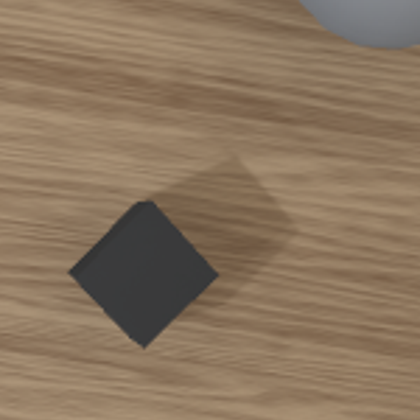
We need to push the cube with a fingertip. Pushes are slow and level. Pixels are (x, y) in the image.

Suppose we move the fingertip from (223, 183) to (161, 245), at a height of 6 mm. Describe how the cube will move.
It slides along with almost no turn.
